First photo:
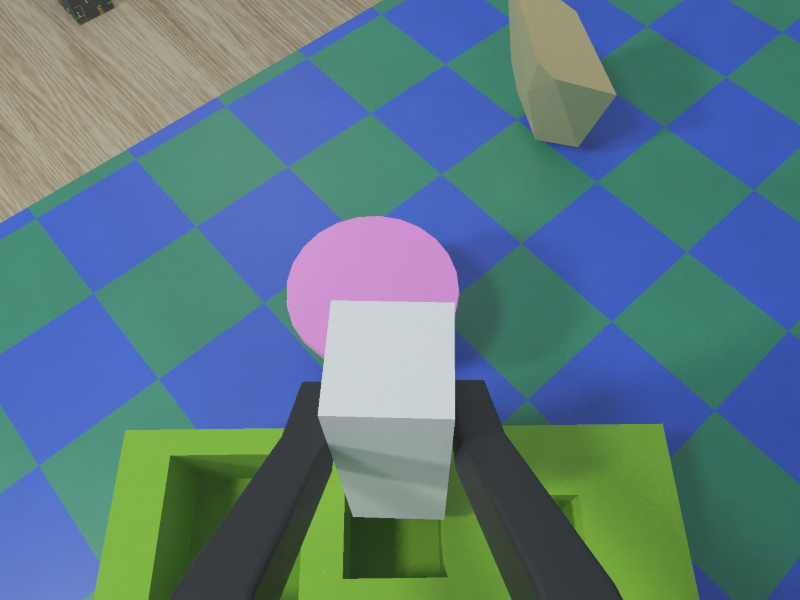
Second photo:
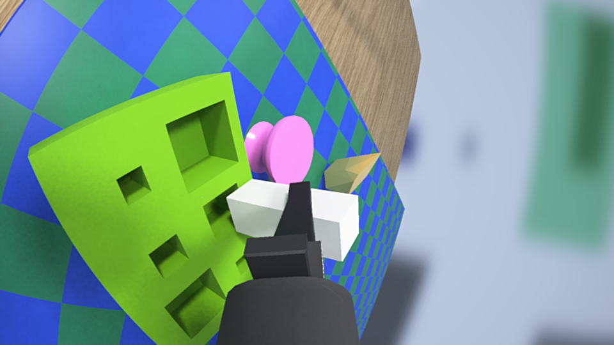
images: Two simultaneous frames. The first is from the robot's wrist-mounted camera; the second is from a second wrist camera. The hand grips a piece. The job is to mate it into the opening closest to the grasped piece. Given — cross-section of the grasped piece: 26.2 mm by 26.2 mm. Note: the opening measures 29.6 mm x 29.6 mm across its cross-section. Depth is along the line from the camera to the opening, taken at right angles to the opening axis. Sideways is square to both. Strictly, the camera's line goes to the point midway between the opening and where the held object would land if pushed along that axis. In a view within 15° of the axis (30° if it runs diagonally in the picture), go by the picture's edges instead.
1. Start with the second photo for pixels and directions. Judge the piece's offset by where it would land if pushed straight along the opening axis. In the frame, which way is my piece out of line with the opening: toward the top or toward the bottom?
top

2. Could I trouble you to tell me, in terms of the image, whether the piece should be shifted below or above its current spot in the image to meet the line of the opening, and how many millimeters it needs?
Below, 9.2 mm

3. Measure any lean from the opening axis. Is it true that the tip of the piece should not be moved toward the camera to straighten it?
Yes

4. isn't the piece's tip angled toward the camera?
yes

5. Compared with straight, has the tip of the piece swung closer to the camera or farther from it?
closer

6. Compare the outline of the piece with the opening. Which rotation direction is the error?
Clockwise

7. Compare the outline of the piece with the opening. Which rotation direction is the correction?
Counterclockwise

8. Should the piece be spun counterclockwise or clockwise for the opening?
Counterclockwise

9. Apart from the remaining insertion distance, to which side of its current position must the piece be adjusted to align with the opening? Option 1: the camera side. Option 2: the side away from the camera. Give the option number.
1

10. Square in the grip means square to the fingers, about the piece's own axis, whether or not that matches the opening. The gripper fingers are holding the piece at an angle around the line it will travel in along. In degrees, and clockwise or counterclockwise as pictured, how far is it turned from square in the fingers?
3.1 degrees, clockwise

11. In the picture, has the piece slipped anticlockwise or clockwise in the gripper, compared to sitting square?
clockwise

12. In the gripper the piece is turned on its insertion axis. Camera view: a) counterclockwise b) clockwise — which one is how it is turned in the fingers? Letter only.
b

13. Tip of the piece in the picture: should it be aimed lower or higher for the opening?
higher

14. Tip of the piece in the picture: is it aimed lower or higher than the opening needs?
lower
